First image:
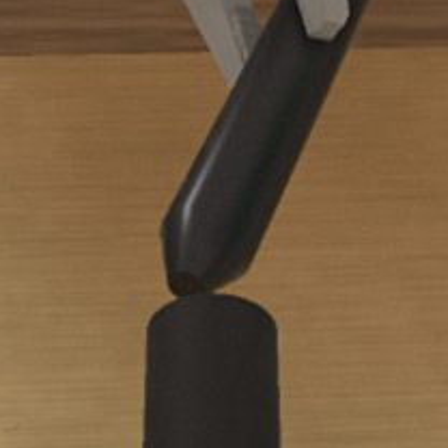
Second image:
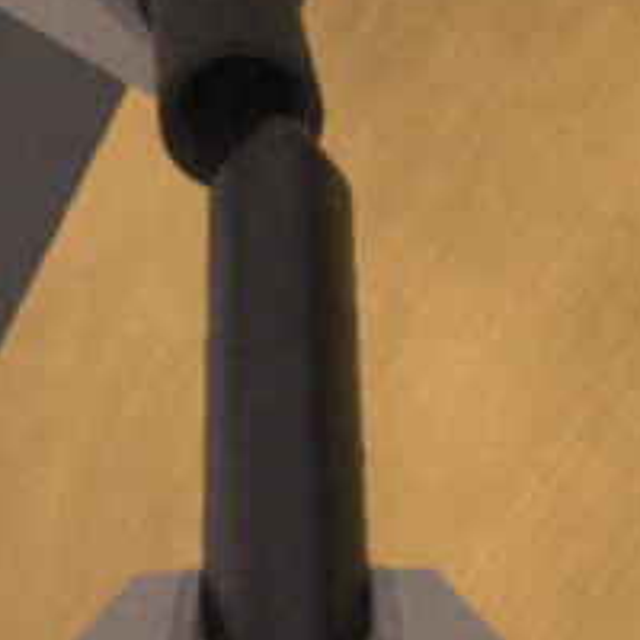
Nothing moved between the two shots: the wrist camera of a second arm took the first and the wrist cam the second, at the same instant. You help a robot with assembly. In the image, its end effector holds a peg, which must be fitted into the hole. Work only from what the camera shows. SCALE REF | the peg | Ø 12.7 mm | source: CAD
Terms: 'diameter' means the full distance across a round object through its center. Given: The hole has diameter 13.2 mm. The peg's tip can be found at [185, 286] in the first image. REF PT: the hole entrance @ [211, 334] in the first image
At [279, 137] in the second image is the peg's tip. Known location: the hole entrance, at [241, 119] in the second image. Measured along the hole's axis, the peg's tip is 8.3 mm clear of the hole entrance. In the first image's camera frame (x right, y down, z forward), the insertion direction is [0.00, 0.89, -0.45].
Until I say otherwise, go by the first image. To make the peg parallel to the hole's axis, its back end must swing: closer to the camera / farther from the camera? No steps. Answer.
Closer
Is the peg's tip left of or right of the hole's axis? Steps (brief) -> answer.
Tip at [185, 286], hole at [211, 334]
Gap along the axis ≈ 8.3 mm
Pushed straight in, it lands at [185, 341]
Its miss has a component of 26.8 px left
Scale that way ≈ 8.27 px/mm
Offset = 26.8 / 8.27 = 3.2 mm
=> Left
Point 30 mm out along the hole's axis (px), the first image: [211, 148]
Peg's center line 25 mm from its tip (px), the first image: [247, 161]
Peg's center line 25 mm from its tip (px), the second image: [282, 357]
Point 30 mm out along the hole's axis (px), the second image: [266, 281]
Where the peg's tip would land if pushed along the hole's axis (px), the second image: [272, 98]
